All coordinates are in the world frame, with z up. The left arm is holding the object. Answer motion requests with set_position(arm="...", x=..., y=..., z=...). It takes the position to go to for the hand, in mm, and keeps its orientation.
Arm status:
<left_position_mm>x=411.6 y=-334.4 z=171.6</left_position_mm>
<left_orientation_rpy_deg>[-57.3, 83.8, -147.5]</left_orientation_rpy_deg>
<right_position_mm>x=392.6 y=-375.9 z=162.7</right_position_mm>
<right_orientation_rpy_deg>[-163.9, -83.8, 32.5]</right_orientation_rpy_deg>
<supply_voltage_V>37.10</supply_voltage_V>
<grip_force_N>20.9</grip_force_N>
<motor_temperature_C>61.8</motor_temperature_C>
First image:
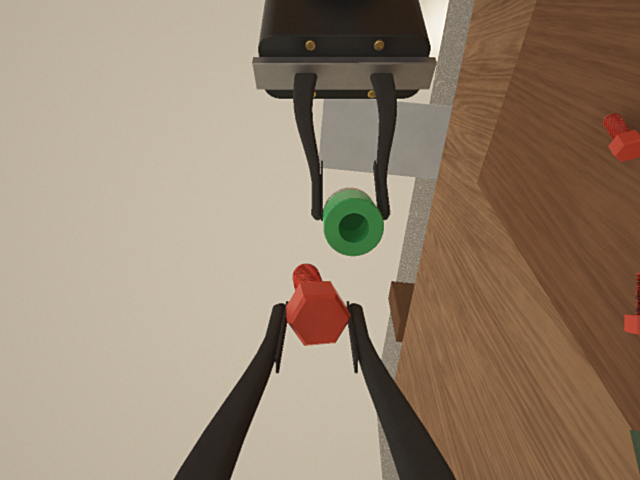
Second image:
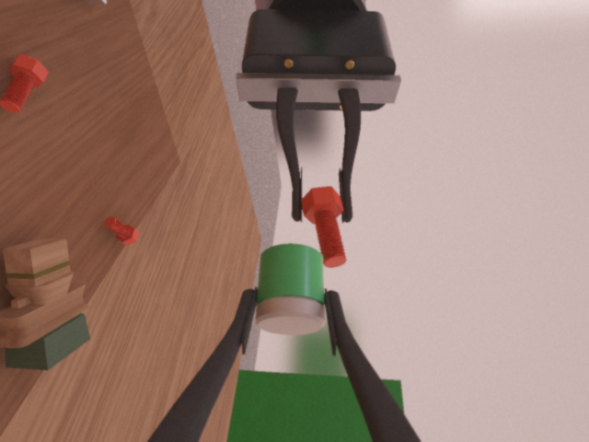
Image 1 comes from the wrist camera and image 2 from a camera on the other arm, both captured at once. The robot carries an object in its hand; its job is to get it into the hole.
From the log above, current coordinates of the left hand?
x=411.6 y=-334.4 z=171.6
